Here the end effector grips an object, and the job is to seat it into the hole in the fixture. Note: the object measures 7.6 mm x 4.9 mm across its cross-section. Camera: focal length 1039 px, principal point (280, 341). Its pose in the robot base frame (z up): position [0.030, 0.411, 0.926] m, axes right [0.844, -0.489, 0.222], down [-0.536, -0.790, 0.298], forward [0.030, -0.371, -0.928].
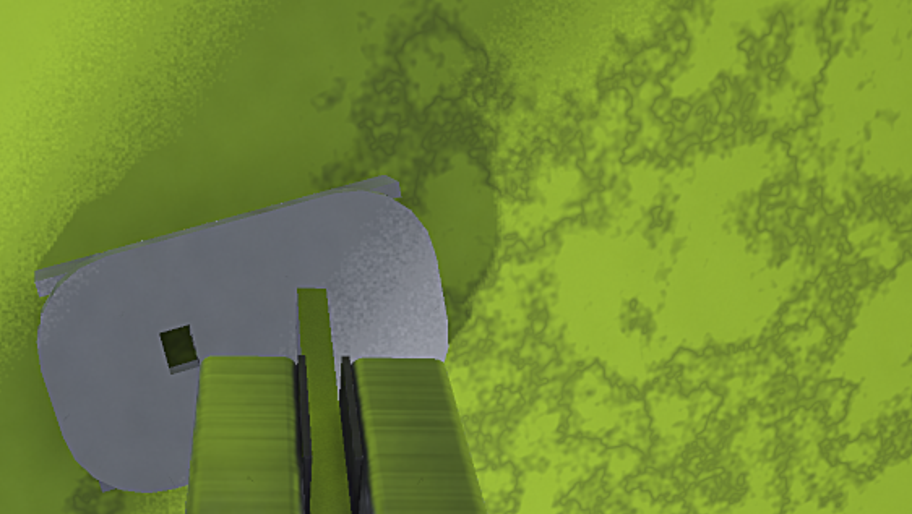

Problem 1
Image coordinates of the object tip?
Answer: (310, 308)
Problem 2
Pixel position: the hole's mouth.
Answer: (180, 349)
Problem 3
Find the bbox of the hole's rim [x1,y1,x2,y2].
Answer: [159, 324, 200, 374]
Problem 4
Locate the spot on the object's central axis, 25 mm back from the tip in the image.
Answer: (317, 389)
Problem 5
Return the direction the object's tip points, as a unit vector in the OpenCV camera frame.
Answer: [-0.01, -0.51, 0.86]
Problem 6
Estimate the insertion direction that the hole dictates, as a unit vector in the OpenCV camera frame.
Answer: [-0.22, -0.30, 0.93]
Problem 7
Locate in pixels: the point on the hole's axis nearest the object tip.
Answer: (196, 388)
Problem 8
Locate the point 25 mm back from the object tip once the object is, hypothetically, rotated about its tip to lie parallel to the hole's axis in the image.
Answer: (353, 354)
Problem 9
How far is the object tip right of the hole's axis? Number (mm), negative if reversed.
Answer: +19.7
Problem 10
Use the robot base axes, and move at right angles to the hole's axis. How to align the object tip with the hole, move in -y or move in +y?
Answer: -y
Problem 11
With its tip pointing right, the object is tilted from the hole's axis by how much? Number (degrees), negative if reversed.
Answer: +12
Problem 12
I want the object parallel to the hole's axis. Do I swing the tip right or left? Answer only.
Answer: Left
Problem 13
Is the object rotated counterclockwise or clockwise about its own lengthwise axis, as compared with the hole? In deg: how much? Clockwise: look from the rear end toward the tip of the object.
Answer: 13 degrees clockwise
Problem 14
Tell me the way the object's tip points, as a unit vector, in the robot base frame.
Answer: [0.29, 0.09, -0.95]
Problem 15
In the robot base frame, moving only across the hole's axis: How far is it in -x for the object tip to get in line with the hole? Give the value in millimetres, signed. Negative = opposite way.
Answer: +23.5
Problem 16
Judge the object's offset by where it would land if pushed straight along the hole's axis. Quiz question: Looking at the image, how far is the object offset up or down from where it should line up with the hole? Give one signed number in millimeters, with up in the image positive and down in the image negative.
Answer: +12.8 mm
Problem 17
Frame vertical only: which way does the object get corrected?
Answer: Toward the bottom
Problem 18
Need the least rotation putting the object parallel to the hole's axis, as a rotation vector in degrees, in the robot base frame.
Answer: [-5, 17, 0]
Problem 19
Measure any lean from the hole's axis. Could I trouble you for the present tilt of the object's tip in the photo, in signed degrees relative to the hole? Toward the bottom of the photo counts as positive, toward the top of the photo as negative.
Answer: -13°
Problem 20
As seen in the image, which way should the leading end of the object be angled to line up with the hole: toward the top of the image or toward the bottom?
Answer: bottom
